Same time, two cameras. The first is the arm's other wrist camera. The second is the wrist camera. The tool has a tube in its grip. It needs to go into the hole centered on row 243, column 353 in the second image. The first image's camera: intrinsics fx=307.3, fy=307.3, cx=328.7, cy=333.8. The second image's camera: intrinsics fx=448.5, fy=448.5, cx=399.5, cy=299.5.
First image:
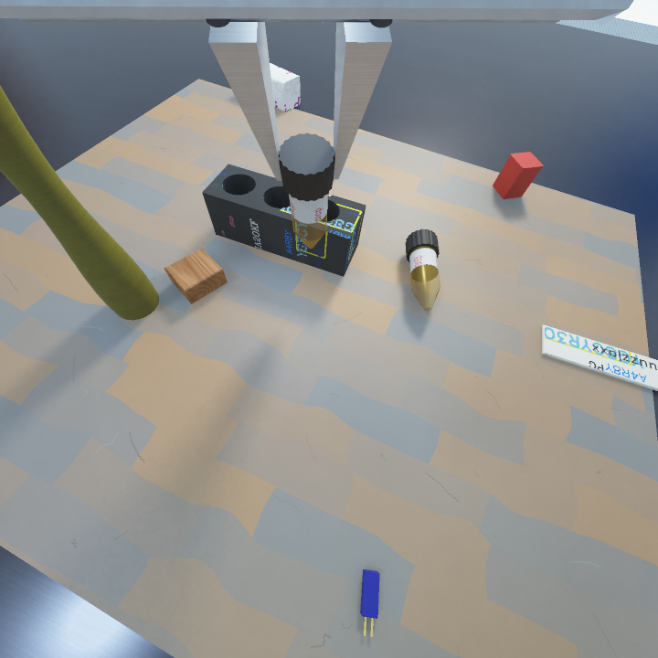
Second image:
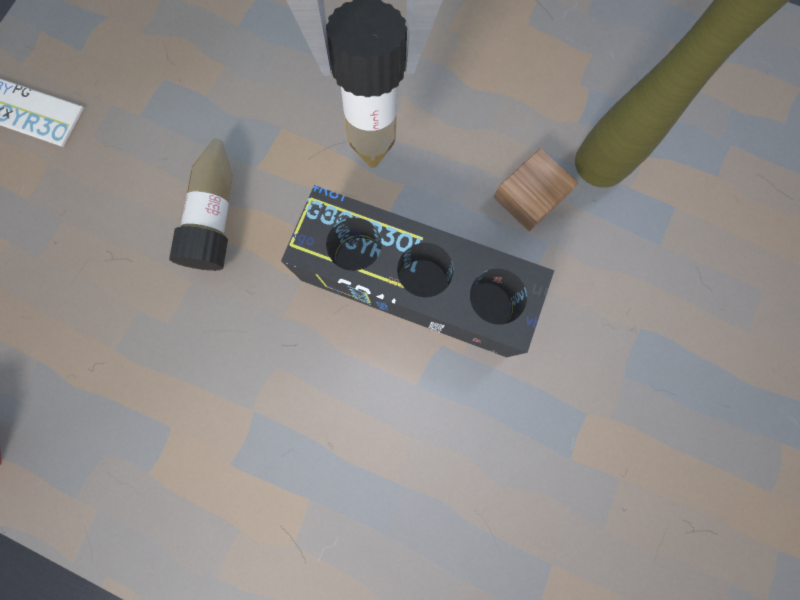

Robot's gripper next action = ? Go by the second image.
Tilt the tube's rear end 4° left and 9° to the near side, pivoting on its bottom. Shift the tube 13 mm left and 28 mm to the near side. Then guide it straight in.
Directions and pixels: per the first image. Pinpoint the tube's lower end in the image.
(310, 245)
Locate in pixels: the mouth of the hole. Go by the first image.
(322, 210)
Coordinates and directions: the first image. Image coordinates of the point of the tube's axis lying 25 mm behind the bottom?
(309, 211)
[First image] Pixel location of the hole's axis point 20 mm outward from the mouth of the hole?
(324, 177)
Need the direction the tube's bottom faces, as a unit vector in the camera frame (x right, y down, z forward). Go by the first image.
[-0.03, 0.34, 0.94]
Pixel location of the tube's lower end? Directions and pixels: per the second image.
(372, 163)
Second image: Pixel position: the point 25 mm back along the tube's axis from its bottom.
(370, 112)
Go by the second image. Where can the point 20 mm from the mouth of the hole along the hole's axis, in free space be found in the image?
(346, 224)
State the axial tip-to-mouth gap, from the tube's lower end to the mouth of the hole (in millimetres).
2
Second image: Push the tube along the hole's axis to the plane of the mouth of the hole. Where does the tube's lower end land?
(373, 165)
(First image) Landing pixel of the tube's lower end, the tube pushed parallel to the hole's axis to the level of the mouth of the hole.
(310, 247)
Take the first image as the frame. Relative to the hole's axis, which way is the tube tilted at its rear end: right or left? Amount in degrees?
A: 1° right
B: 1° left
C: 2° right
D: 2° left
D
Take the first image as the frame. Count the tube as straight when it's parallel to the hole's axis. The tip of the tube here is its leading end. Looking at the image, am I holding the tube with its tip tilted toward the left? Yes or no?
No
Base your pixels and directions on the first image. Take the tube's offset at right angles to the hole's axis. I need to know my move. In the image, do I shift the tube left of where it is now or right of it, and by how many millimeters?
Right of it, 6 mm
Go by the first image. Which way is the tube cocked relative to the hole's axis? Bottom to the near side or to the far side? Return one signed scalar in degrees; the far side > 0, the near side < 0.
10
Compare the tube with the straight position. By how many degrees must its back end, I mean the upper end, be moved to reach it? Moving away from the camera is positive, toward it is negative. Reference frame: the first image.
+10°
